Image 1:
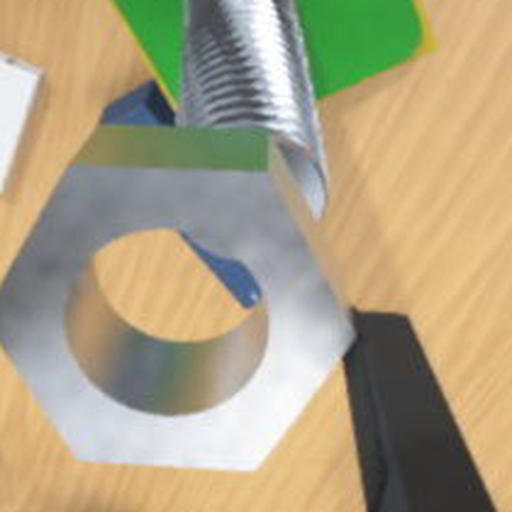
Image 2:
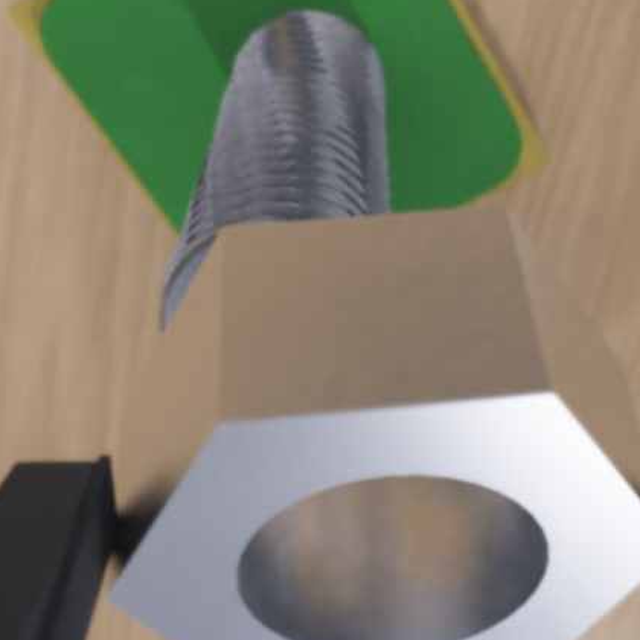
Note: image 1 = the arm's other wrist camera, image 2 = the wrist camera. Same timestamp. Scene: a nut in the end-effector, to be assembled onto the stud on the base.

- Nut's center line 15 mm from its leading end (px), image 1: (170, 307)

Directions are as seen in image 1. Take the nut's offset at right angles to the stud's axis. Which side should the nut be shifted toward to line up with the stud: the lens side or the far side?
the lens side
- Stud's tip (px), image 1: (250, 202)
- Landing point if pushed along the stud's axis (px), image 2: (373, 311)
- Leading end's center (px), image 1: (181, 262)
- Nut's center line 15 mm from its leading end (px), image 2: (388, 516)
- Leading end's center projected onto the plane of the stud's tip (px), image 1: (184, 210)
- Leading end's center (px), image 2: (373, 379)
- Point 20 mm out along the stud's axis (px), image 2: (258, 443)
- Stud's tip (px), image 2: (274, 329)
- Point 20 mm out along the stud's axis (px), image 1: (255, 287)

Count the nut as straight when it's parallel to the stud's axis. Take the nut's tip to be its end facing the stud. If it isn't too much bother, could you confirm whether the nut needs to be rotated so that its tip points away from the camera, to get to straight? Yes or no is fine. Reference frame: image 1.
No

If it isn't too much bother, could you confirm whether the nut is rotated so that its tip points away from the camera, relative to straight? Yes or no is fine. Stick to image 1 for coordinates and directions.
Yes

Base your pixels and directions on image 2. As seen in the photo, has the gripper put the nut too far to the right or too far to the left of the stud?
It has put it too far to the right.

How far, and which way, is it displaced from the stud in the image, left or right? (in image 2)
9.6 mm right

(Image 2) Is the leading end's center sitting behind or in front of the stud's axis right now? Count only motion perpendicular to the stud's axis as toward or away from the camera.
In front

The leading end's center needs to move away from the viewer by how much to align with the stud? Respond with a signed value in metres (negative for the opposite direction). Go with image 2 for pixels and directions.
0.0027
